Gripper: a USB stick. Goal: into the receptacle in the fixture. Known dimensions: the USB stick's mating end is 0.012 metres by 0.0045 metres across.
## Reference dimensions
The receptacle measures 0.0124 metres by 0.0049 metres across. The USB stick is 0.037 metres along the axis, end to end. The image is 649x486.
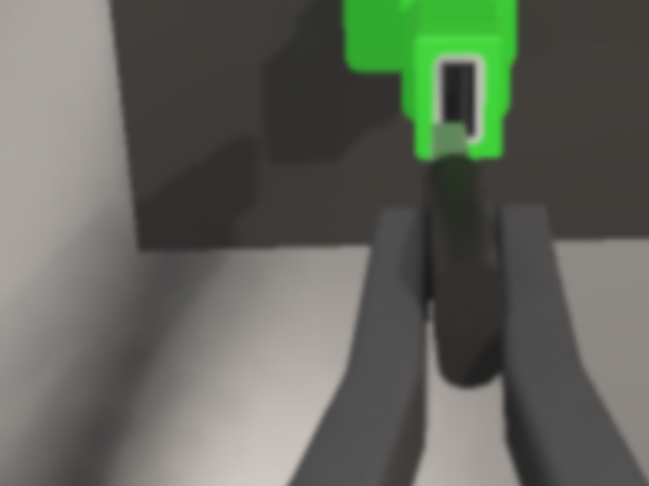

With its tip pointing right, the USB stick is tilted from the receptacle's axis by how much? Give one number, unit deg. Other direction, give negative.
-2
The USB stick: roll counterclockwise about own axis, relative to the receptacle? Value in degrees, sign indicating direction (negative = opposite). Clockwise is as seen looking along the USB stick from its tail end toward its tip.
+1
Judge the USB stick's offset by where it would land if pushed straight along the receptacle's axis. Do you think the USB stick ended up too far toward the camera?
No
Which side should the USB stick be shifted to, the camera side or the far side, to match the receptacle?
The camera side, 2 mm.
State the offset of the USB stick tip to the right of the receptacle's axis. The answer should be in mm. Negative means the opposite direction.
-2
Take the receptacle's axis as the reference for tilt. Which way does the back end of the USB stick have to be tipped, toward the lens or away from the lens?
Away from the lens
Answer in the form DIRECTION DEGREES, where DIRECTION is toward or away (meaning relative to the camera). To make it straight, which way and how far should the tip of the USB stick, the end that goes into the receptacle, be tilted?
toward 10
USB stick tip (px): (448, 165)
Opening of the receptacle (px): (458, 100)
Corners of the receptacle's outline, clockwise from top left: (441, 61), (476, 61), (475, 137), (441, 137)
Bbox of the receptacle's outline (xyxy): [441, 61, 476, 137]
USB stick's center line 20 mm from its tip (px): (458, 241)
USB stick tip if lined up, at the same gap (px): (462, 149)
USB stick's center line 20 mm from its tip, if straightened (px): (452, 266)
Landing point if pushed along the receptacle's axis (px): (446, 115)
